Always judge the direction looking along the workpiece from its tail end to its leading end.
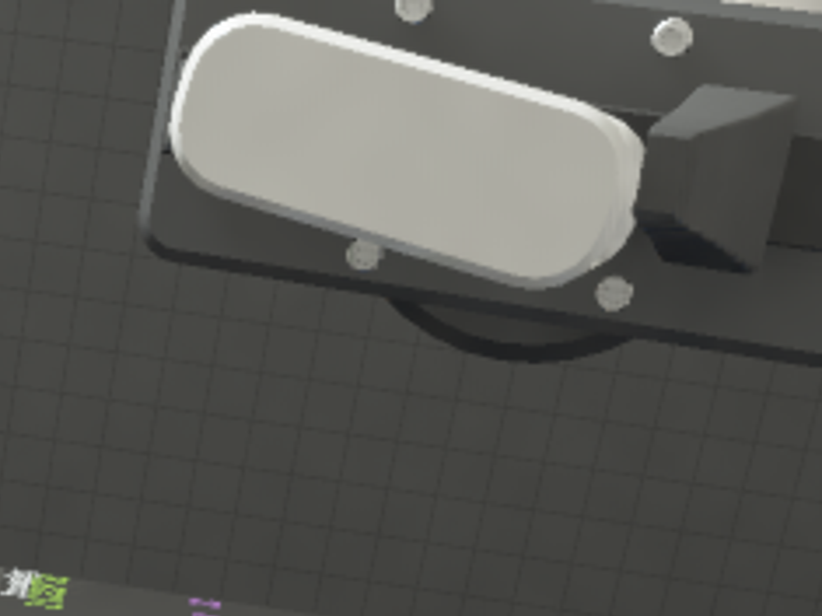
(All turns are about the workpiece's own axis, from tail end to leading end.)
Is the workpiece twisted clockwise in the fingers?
no
